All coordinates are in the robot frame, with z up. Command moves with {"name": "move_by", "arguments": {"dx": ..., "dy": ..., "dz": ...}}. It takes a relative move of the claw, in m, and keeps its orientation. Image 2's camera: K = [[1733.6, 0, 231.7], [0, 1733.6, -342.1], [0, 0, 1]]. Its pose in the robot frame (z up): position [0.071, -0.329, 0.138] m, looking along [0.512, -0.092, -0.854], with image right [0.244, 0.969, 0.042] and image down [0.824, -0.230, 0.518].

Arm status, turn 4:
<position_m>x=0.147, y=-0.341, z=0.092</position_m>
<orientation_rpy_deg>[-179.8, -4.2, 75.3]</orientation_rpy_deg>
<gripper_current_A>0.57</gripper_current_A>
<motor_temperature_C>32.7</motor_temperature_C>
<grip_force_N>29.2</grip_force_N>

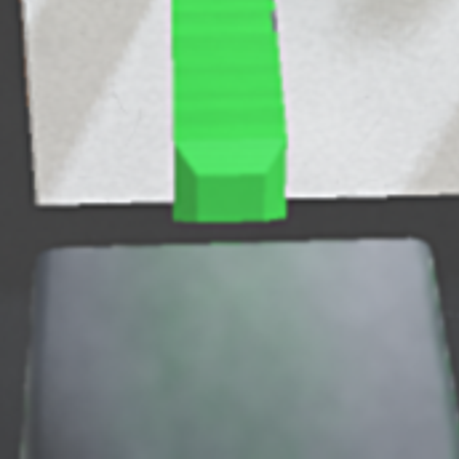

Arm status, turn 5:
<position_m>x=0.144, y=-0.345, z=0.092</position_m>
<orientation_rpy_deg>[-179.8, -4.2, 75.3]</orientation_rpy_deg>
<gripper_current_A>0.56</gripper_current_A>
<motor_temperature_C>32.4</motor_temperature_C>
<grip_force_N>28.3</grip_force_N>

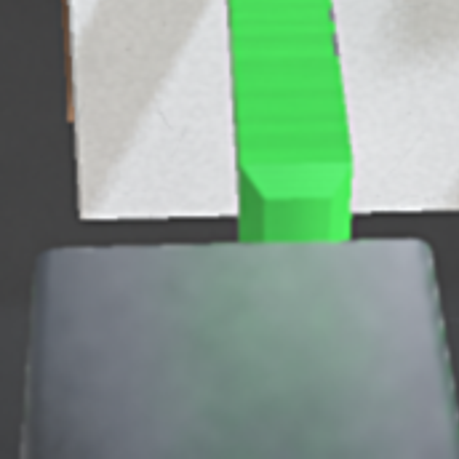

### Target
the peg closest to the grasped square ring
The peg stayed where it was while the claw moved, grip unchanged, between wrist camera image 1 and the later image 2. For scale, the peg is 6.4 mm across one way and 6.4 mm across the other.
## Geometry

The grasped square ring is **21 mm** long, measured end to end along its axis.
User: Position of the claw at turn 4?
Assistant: x=0.147, y=-0.341, z=0.092
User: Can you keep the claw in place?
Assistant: {"name": "move_by", "arguments": {"dx": 0.000, "dy": 0.000, "dz": 0.000}}
